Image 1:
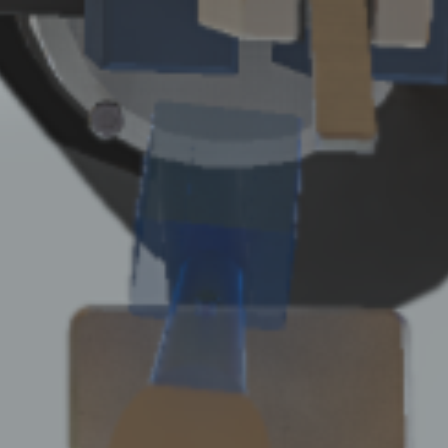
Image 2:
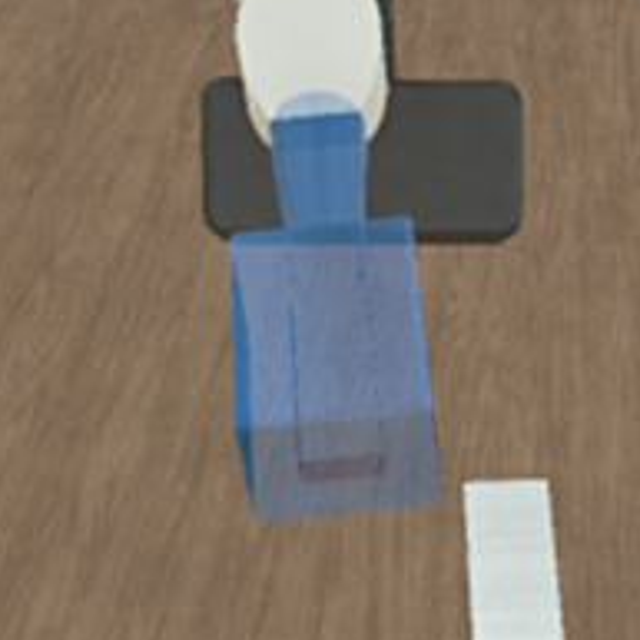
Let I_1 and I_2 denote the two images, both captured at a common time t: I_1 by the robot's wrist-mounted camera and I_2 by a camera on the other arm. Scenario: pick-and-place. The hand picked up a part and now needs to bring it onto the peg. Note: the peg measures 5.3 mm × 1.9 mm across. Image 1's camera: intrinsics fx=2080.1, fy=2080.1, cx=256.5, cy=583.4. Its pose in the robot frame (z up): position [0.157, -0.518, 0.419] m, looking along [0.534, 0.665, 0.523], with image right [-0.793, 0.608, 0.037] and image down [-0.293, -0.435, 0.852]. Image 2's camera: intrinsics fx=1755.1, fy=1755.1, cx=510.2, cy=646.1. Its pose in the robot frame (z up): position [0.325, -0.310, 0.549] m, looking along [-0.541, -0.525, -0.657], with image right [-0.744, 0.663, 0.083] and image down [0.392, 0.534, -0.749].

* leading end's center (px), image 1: (224, 154)
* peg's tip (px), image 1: (345, 144)
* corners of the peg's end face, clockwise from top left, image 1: (321, 138), (370, 141), (369, 150), (320, 148)
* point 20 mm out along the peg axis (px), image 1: (353, 276)
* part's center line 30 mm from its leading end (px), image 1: (202, 353)
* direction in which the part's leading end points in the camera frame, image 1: [0.05, -0.66, 0.75]
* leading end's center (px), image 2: (342, 468)
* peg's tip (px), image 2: (505, 486)
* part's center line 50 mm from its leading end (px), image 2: (310, 34)
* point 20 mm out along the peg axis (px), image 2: (488, 278)
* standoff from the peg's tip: 2 mm
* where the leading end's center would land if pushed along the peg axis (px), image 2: (342, 488)
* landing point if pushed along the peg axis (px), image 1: (225, 143)
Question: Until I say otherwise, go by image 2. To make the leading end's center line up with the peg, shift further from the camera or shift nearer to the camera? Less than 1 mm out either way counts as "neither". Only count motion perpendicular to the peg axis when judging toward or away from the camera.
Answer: neither
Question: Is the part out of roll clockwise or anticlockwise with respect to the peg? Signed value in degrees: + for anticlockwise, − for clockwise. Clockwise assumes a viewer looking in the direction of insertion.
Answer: -2
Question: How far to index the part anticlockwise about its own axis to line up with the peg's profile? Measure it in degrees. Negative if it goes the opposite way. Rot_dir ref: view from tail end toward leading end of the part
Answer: 2
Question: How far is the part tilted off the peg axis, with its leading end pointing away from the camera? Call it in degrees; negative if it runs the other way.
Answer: -2
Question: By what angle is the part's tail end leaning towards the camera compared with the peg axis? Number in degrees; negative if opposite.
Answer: -2
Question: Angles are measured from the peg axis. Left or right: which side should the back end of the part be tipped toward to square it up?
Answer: Right
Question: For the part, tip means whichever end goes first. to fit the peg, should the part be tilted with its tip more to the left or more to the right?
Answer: left
